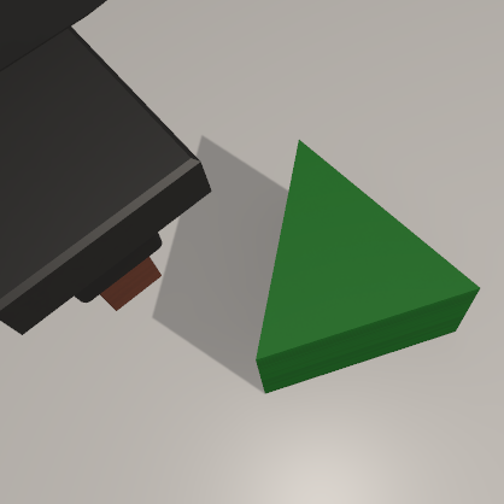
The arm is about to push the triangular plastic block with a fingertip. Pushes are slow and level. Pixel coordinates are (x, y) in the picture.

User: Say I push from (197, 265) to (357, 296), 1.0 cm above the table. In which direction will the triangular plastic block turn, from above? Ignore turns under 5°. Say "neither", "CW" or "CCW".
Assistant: neither
